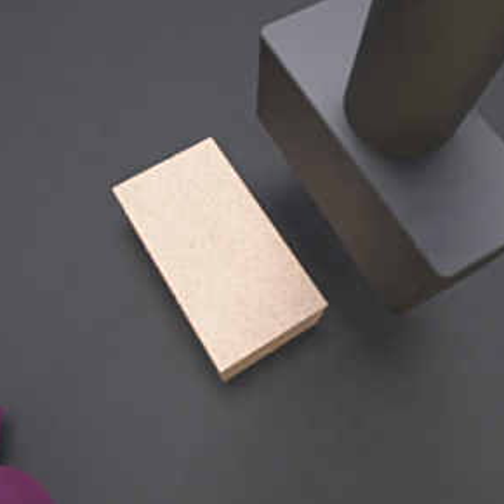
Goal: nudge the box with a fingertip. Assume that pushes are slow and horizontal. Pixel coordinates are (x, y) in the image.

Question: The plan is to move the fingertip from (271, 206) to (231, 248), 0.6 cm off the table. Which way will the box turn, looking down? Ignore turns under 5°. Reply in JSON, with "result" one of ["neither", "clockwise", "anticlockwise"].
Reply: {"result": "neither"}
